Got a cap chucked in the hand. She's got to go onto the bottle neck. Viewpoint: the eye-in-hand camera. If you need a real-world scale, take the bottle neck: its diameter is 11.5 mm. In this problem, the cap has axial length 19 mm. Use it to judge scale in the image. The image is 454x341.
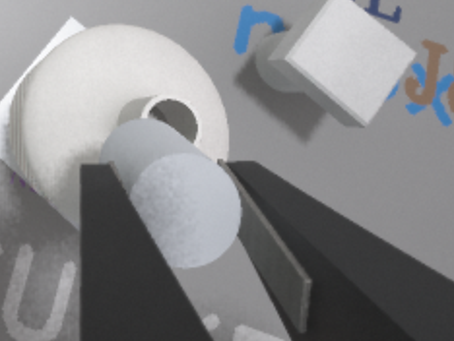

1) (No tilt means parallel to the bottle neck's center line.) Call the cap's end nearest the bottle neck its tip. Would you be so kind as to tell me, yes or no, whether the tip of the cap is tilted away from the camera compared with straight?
No
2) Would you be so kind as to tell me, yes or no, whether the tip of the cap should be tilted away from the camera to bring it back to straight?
Yes
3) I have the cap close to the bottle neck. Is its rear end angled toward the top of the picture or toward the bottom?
Bottom
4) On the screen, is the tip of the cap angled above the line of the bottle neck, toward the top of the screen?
Yes
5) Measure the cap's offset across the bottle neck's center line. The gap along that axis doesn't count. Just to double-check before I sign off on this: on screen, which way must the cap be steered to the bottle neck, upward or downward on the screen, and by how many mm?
Upward, 7 mm
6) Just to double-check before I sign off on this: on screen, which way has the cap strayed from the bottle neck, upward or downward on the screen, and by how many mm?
Downward, 7 mm
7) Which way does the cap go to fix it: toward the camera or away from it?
Away from the camera, 7 mm.
